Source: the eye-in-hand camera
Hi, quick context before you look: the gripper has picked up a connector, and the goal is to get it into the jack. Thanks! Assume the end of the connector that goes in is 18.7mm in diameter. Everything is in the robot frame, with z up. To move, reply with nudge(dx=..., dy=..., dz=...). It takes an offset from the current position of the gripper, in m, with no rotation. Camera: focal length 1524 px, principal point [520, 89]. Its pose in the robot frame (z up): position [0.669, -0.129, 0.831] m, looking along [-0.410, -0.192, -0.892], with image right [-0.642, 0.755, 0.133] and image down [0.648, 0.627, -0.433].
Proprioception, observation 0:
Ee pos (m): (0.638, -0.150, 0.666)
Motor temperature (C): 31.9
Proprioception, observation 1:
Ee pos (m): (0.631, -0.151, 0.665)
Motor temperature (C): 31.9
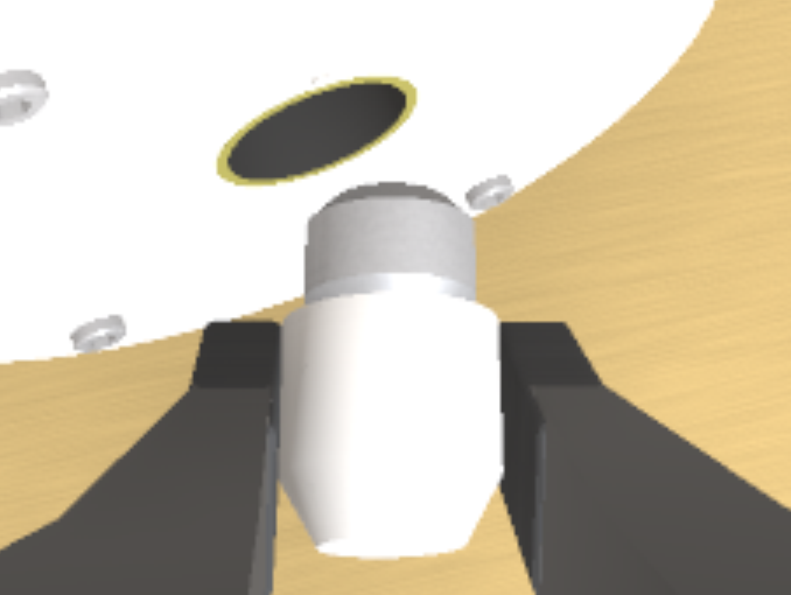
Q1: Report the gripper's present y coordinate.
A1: -0.151 m

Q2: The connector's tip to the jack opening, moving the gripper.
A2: nudge(dx=0.005, dy=-0.007, dz=0.017)

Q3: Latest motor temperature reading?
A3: 31.9 C
